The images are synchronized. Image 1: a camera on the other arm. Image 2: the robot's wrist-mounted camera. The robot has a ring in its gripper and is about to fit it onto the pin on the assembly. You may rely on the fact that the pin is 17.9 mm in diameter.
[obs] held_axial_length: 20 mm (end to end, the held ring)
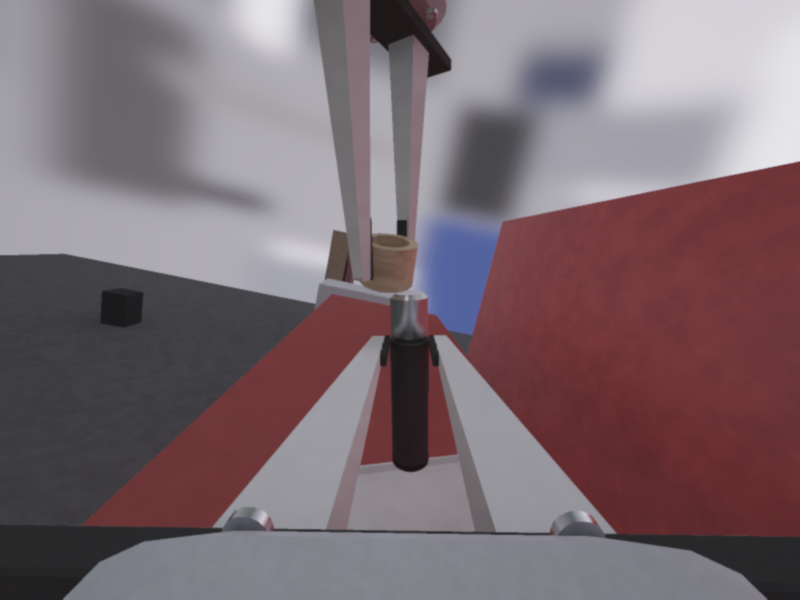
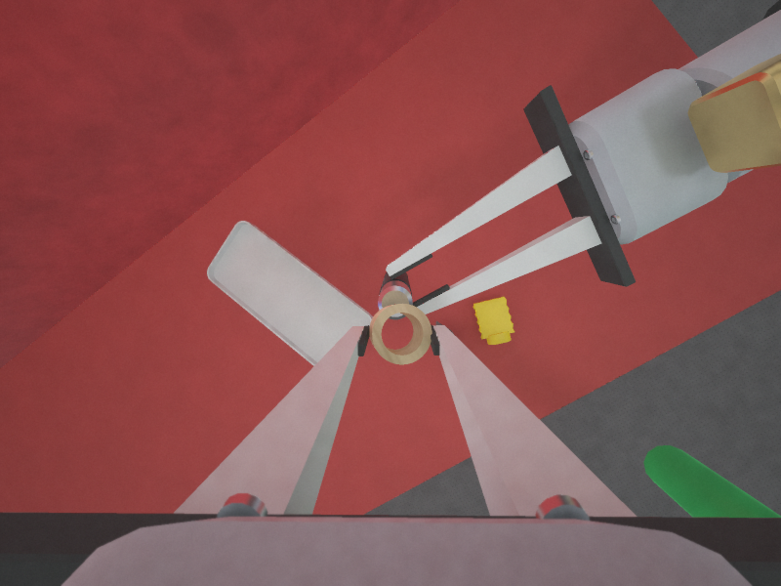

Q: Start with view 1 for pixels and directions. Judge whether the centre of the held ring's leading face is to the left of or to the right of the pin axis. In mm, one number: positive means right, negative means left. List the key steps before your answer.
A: Leading end at [385, 281], pin at [408, 292]
Gap along the axis ≈ 4.4 mm
Pushed straight on, it lands at [386, 290]
Its miss has a component of 22.8 px left
Scale that way ≈ 2.08 px/mm
Offset = 22.8 / 2.08 = 11.0 mm
=> -11.0
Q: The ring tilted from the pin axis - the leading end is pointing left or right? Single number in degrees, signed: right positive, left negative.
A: -7
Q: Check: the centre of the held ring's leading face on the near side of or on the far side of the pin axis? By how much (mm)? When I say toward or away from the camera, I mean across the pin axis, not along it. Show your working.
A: View 1: leading end at [385, 281], pin at [408, 292]
View 2: leading end at [395, 330], pin at [395, 303]
Let g be the gap along the axis, d the offset away from view 1's camera, and s the offset to the right in view 1
s ≈ -11.0 mm
In view 1 it looks 5.5 mm out along the axis: 0.98 g + 0.17 d + 0.01 s = 5.5
In view 2 it looks 0.5 mm across the axis (right is positive): -0.83 d - 0.56 s = 0.5
Solving: g = 4.5 mm, d = 6.8 mm
=> Far side, 6.8 mm
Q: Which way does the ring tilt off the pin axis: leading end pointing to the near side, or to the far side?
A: Far side
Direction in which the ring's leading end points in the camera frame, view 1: [-0.12, 0.89, 0.45]
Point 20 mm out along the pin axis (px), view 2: [394, 314]
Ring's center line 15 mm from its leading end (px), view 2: [400, 333]
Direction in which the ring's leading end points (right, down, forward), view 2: [-0.14, 0.07, 0.99]
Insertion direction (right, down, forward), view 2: [0.02, -0.19, 0.98]
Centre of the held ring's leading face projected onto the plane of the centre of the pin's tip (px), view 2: [395, 328]
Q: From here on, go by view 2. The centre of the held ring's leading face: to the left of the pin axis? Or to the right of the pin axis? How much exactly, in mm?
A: Right, 0.4 mm
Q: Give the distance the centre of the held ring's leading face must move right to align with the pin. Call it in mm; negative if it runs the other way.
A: -0.4
